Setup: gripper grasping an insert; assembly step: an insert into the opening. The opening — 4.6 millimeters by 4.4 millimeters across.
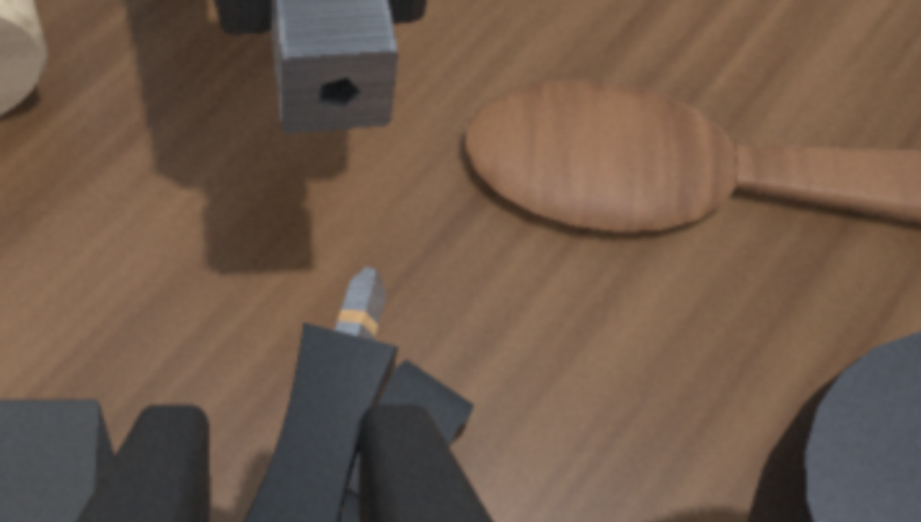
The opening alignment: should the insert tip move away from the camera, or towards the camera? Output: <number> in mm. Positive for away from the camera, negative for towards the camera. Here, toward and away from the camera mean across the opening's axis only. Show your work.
Tip at (372, 272), opening at (338, 93)
Gap along the axis ≈ 27.5 mm
Pushed straight in, it lands at (341, 72)
Its miss has a component of 19.6 px towards the camera
Scale that way ≈ 5.97 px/mm
Offset = 19.6 / 5.97 = 3.3 mm
=> 3.3

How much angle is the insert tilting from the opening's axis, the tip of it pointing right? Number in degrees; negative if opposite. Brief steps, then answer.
Tip at (372, 272)
20 mm back along its center line: (318, 446)
If it were straight, that would be at (399, 451)
The difference has a component of 79.7 px left
At about 10.84 px/mm, that's 79.7 / 10.84 = 7.4 mm
Its back end leans asin(7.4 / 20) = 22° that way, so its tip points right
=> 22

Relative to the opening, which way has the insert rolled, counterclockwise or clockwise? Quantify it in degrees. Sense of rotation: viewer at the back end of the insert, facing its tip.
0°

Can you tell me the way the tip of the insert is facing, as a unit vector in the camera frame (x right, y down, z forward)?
[0.29, -0.81, 0.50]
